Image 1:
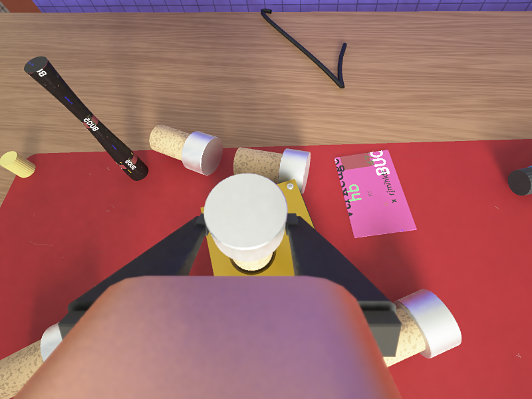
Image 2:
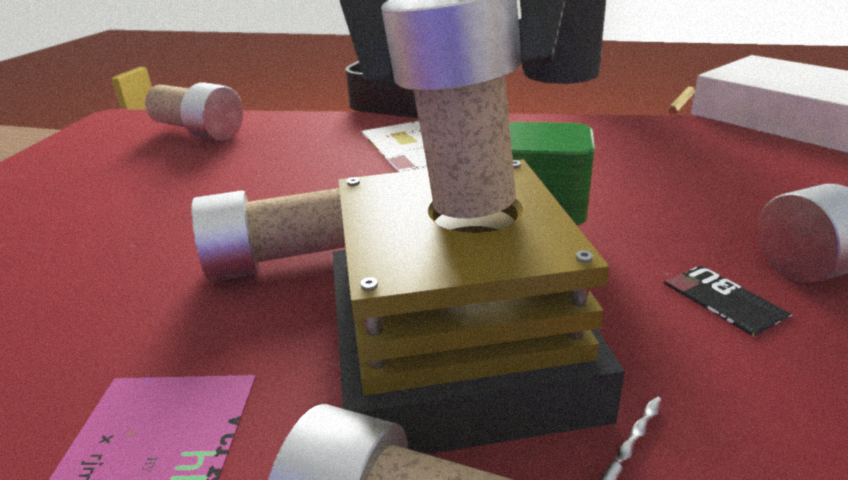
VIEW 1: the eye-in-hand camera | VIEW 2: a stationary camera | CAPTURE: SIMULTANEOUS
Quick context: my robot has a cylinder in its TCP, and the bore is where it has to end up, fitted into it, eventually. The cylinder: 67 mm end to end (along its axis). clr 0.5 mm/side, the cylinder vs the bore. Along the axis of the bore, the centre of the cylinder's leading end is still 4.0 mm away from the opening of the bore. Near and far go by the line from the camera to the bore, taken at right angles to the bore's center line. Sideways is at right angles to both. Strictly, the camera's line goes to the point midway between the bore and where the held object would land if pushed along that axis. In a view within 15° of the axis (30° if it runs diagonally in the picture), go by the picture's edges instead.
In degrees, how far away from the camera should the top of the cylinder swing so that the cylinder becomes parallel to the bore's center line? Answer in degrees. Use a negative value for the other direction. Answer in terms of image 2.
0

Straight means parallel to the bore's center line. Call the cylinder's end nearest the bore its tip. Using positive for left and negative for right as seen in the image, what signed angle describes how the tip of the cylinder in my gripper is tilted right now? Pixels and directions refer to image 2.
-7°

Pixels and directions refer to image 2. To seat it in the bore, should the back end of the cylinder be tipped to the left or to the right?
right

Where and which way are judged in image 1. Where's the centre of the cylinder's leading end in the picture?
[251, 249]

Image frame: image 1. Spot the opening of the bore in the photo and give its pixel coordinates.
[252, 250]

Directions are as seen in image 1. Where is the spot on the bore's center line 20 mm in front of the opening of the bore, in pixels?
[247, 241]

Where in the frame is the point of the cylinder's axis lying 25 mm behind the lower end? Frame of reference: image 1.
[250, 237]

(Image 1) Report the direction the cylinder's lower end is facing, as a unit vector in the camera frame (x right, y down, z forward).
[0.00, 0.44, 0.90]

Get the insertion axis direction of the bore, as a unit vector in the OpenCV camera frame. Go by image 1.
[0.11, 0.44, 0.89]

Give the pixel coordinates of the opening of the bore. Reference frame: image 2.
[474, 209]

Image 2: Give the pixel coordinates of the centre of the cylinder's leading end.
[474, 198]

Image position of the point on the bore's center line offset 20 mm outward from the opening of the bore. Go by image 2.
[474, 155]

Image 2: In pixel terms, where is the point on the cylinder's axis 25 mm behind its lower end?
[465, 129]

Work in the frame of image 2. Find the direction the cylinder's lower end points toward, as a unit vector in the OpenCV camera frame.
[0.16, 0.86, 0.48]

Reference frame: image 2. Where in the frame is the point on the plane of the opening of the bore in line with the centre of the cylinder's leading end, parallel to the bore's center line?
[474, 208]

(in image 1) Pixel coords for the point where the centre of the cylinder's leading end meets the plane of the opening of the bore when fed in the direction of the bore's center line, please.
[252, 250]

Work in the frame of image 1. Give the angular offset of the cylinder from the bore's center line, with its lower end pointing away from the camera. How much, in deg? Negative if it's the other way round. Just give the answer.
3

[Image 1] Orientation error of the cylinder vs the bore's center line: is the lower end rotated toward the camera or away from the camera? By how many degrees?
away, 3°

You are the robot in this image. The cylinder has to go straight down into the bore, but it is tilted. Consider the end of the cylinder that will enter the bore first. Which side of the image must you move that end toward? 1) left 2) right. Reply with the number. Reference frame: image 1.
2

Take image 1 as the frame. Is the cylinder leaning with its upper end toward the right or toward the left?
Its upper end is leaning toward the right.
